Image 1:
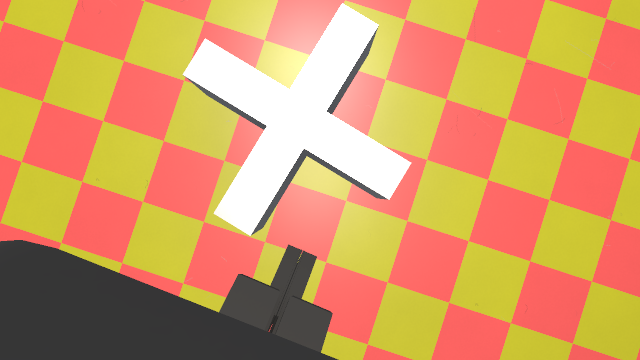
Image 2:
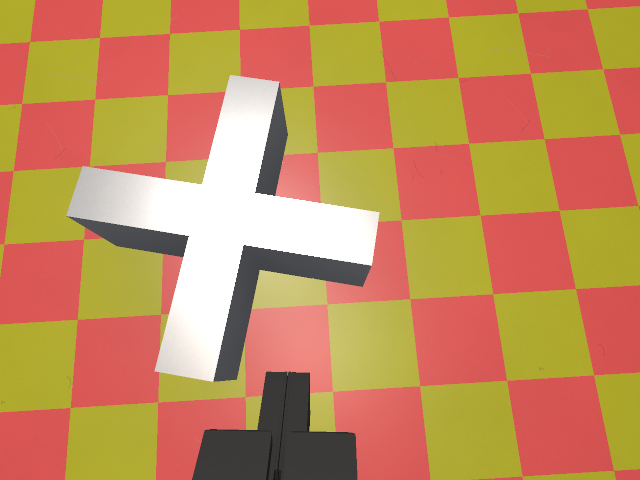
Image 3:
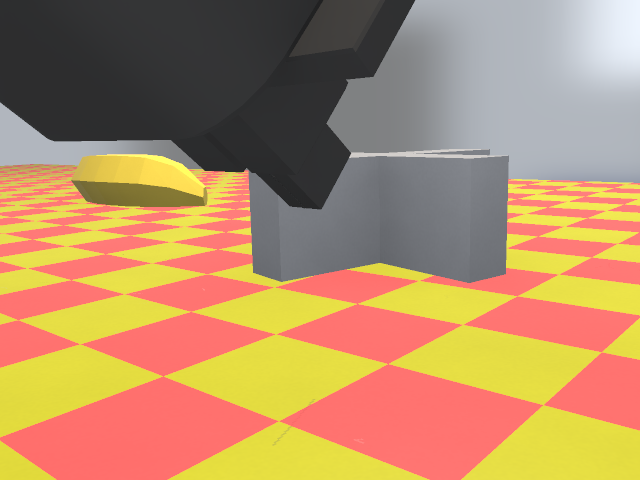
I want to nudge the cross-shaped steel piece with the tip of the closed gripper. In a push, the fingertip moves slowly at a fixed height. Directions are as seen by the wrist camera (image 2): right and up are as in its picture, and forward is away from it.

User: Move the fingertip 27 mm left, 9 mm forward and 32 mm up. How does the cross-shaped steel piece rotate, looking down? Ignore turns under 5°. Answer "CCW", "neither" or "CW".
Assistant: CW

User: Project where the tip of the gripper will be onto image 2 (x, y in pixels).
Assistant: (198, 271)

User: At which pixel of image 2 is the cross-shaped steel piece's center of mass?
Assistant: (233, 231)

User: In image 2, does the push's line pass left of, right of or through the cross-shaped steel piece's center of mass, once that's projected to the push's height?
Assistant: Left of it
